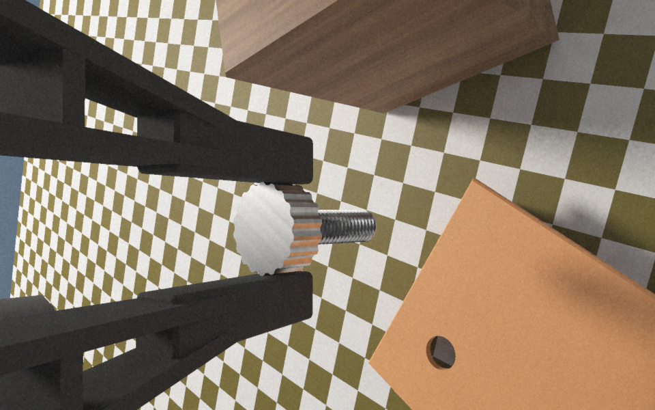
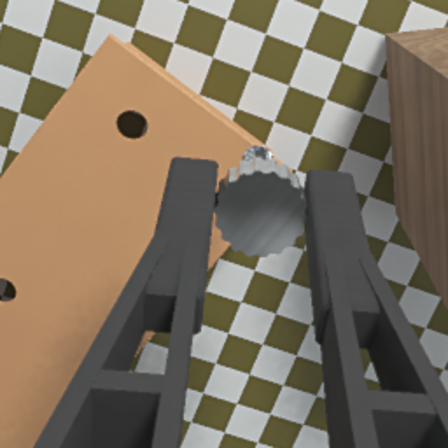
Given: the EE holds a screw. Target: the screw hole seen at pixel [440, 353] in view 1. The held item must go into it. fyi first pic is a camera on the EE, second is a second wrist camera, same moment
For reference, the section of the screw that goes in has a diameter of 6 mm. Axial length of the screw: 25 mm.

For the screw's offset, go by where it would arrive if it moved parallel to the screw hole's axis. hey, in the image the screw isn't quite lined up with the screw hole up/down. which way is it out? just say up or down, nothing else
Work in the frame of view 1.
up

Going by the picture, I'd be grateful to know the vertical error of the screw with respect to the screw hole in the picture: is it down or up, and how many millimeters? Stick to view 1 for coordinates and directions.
Up, 27.3 mm

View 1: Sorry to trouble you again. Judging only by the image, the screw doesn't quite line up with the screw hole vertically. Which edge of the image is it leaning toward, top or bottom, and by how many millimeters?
Top, 27.3 mm
